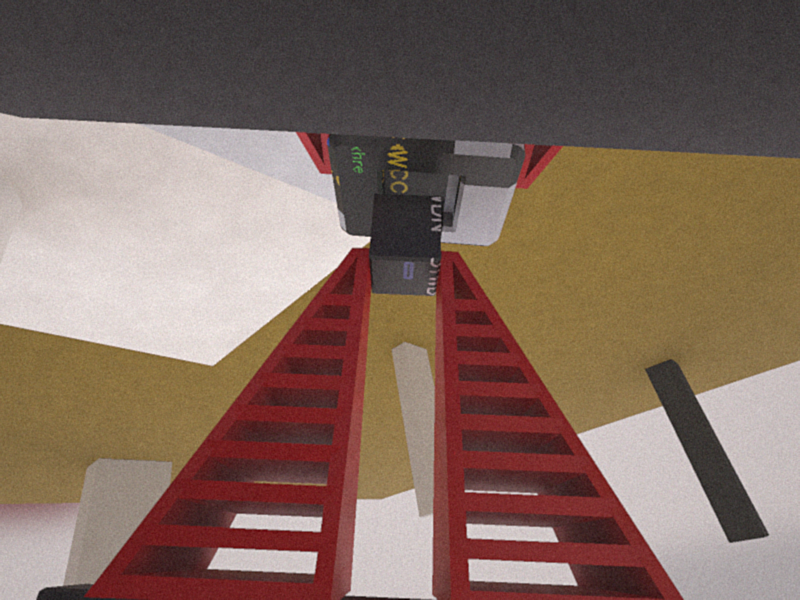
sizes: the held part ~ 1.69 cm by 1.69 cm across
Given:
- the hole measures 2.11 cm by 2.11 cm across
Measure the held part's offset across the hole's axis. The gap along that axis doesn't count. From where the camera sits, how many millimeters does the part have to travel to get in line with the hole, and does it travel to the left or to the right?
3.2 mm, to the right
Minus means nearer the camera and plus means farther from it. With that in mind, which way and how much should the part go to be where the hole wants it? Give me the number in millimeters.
+1.8 mm
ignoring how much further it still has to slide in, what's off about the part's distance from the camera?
it's too close
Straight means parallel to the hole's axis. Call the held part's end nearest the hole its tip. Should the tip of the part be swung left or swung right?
It should be swung right.
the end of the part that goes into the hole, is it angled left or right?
left
